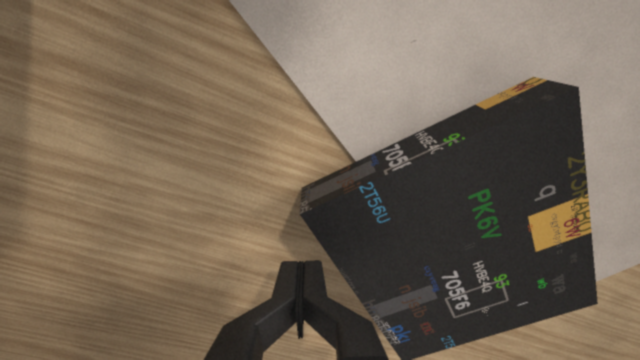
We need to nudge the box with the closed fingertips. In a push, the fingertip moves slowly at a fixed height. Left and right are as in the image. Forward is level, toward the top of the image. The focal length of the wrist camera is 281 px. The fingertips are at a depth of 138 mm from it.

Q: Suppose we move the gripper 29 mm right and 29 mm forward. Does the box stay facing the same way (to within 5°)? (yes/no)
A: no

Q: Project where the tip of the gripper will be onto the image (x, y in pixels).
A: (365, 225)

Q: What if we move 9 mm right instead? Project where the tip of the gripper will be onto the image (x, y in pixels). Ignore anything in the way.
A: (319, 273)

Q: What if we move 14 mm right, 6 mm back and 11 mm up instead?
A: (330, 301)

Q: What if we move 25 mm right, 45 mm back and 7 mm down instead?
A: (347, 318)
